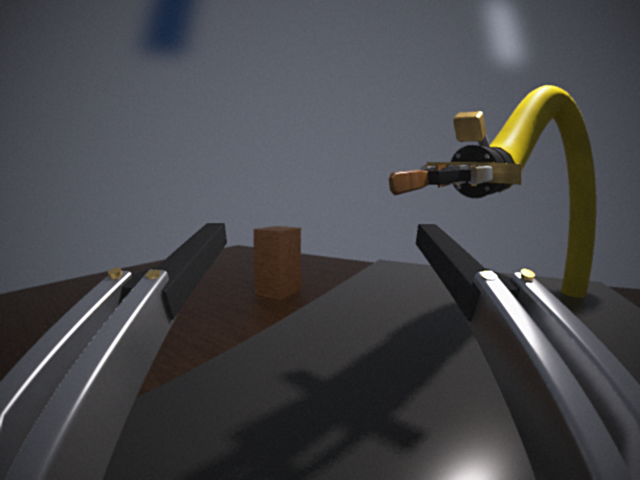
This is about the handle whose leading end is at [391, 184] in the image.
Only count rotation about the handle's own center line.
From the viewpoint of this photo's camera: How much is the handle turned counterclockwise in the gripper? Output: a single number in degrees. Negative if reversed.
5

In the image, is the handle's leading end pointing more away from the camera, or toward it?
Toward

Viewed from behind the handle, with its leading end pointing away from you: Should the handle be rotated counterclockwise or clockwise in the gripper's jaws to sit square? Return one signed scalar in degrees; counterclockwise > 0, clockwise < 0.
5
